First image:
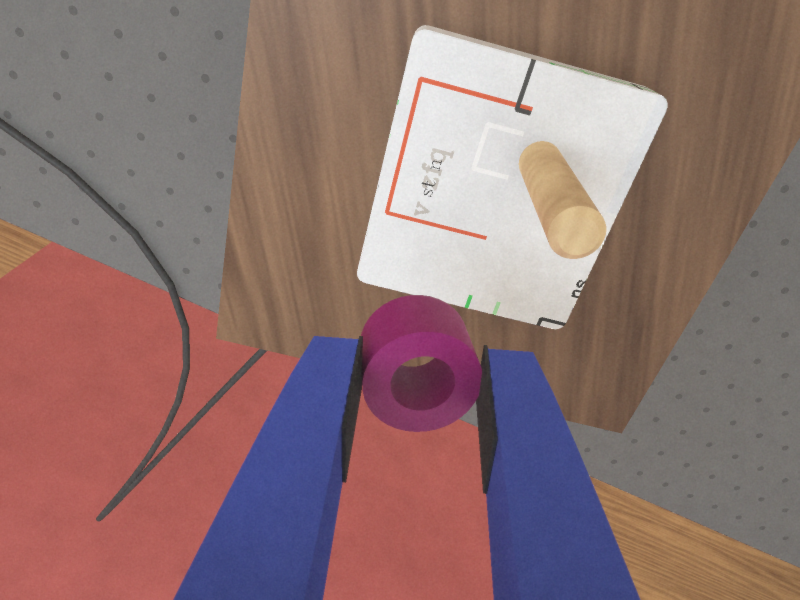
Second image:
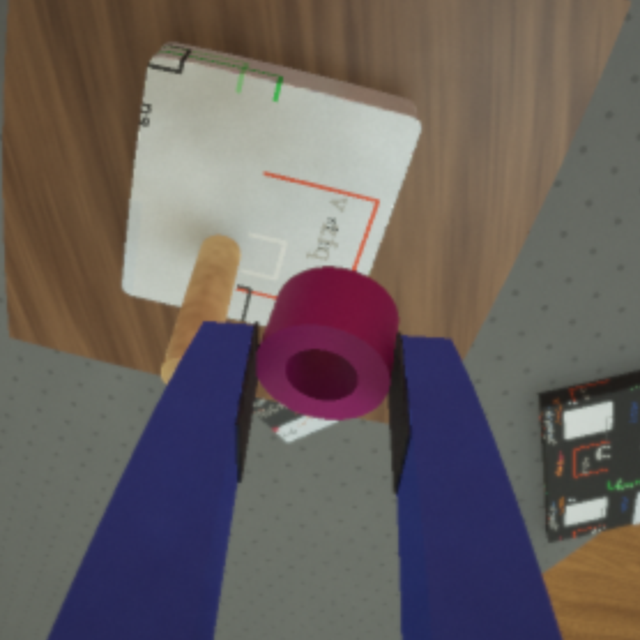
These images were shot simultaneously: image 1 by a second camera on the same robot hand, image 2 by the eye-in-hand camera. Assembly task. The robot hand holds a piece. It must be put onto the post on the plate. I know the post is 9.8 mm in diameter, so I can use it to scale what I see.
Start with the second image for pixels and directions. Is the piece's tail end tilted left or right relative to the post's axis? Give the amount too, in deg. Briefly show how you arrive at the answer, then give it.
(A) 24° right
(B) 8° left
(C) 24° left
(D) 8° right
Leading end at (336, 315)
10 mm back along its center line: (325, 360)
If it were straight, that would be at (335, 358)
The difference has a component of 9.4 px left
At about 6.81 px/mm, that's 9.4 / 6.81 = 1.4 mm
Its tail end leans asin(1.4 / 10) = 8° that way, so its leading end points right
=> B
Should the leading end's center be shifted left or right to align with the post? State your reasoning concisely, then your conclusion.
Leading end at (336, 315), post at (185, 382)
Gap along the axis ≈ 3.6 mm
Pushed straight on, it lands at (337, 300)
Its miss has a component of 137.0 px right
Scale that way ≈ 5.81 px/mm
Offset = 137.0 / 5.81 = 23.6 mm
=> Left
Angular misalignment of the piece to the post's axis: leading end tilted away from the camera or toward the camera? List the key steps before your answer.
If it were straight, the piece would be seen about 39° from end-on
It's seen about 43° from end-on
Its tail end leans 43 - 39 = 4° away from the camera, so its leading end points toward the camera
=> Toward
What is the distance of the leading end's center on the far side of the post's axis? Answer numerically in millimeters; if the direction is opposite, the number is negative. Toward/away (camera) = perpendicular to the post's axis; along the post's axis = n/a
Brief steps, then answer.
The second image: leading end at (336, 315), post at (185, 382)
The first image: leading end at (413, 342), post at (578, 236)
Let g be the gap along the axis, d the offset away from the second image's camera, and s the offset to the right in the second image
s ≈ 23.6 mm
In the second image it looks -16.1 mm out along the axis: 0.73 g + 0.68 d - 0.09 s = -16.1
In the first image it looks 3.7 mm out along the axis: 0.46 g - 0.66 d - 0.6 s = 3.7
Solving: g = 3.7 mm, d = -24.5 mm
=> -24.5
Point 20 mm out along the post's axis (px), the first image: (608, 295)
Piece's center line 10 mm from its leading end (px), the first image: (420, 373)
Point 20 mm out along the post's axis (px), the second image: (162, 467)
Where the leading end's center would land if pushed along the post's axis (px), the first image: (414, 331)
